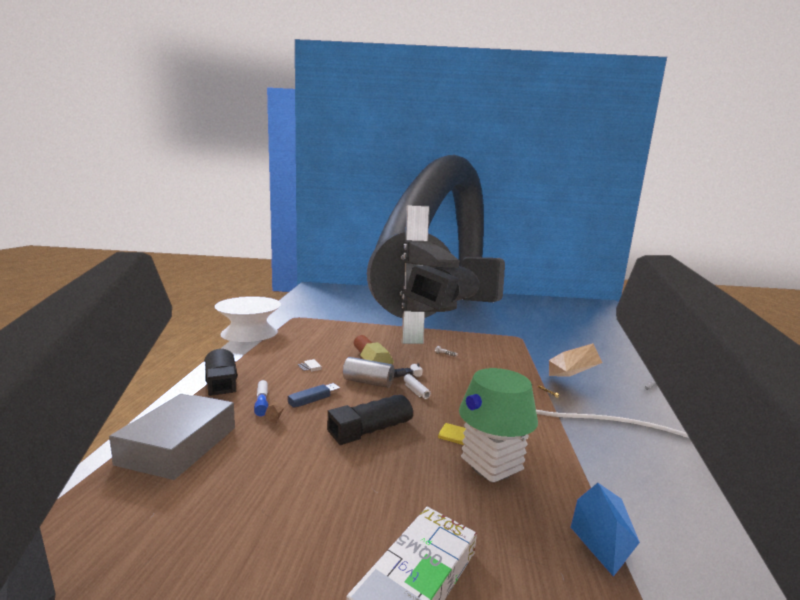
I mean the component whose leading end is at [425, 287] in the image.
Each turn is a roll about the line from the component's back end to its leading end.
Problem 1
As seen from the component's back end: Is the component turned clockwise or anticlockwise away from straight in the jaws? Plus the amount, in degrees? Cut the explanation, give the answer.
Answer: Anticlockwise, 17°
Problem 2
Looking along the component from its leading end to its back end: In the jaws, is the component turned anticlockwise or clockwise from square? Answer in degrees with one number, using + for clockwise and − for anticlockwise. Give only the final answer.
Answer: +17
